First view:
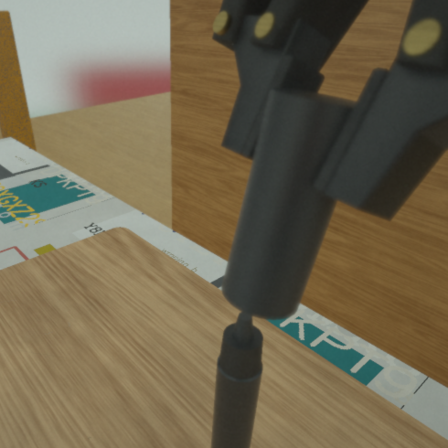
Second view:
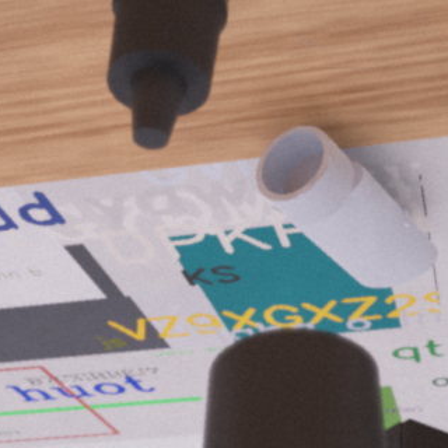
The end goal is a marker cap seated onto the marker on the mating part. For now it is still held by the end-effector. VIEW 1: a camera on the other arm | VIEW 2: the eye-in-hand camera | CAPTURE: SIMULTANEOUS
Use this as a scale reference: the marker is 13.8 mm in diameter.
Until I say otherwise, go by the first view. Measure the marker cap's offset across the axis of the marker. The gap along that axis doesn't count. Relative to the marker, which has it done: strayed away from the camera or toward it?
toward
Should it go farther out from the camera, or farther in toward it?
Farther out from the camera, 19.3 mm.
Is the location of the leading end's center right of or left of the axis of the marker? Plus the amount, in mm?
right, 2.9 mm
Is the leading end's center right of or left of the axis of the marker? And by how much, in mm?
right, 2.9 mm
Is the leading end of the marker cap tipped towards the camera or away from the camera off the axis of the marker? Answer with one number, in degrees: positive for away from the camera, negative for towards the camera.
-7
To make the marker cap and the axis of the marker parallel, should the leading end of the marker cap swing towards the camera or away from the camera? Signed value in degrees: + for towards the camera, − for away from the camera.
-7
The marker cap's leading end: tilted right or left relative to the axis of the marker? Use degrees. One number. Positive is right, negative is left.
-8
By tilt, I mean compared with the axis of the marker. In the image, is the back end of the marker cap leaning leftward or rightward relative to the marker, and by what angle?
Rightward, 8°
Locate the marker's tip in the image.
(245, 315)
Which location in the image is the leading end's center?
(259, 296)
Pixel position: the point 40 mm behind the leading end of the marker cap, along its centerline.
(313, 119)
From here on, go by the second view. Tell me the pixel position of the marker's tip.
(150, 139)
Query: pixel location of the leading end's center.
(294, 375)
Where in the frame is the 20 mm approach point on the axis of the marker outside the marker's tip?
(125, 303)
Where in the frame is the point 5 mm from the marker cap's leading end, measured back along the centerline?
(294, 421)
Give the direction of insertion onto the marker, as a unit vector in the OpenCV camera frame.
[-0.01, -0.76, 0.65]
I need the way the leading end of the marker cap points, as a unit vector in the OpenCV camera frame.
[-0.02, -0.63, 0.78]
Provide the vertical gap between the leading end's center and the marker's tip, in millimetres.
22.9 mm
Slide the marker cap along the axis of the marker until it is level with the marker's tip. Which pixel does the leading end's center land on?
(294, 192)
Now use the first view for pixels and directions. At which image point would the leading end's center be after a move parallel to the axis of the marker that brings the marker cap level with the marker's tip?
(249, 365)
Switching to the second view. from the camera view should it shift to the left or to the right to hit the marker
to the left
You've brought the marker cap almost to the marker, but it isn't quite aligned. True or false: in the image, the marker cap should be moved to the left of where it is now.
True
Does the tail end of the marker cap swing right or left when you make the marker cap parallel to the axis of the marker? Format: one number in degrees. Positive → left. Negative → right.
-1
